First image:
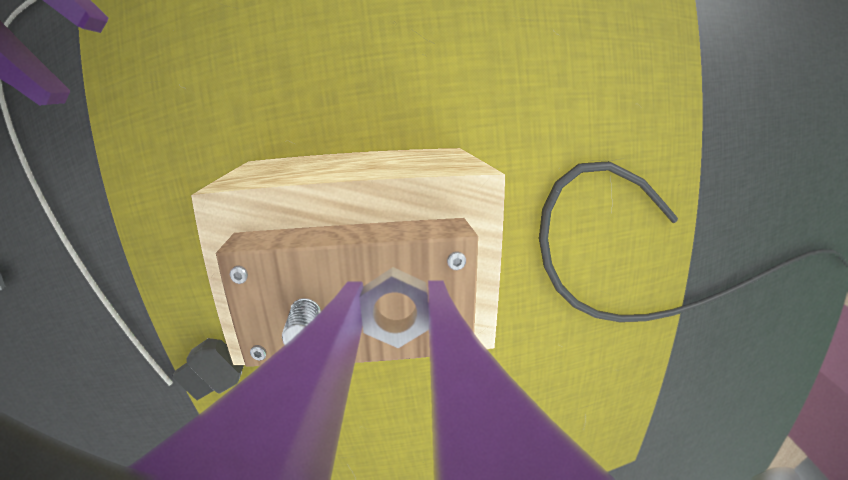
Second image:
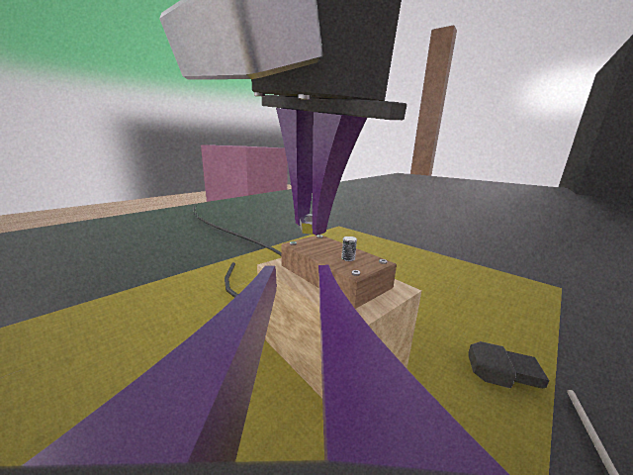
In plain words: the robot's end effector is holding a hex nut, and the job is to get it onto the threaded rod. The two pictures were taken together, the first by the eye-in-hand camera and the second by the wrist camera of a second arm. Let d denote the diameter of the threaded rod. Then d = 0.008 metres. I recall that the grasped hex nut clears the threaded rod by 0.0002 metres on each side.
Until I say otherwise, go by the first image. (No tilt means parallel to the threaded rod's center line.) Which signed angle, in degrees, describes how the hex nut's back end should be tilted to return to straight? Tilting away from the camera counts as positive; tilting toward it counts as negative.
+9°

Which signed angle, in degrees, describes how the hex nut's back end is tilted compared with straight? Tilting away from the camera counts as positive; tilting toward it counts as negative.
-9°

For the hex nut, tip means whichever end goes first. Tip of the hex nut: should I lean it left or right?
Left.

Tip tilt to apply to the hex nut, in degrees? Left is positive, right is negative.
+7°

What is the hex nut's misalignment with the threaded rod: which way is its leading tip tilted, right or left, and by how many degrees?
Right, 7 degrees

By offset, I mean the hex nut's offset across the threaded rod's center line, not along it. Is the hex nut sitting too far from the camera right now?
No

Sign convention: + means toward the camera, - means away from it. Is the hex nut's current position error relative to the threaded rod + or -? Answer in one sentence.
The error is +.

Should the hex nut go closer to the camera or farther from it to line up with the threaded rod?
Farther

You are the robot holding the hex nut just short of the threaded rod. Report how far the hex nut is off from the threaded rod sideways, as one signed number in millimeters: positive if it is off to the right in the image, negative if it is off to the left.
+20.0 mm
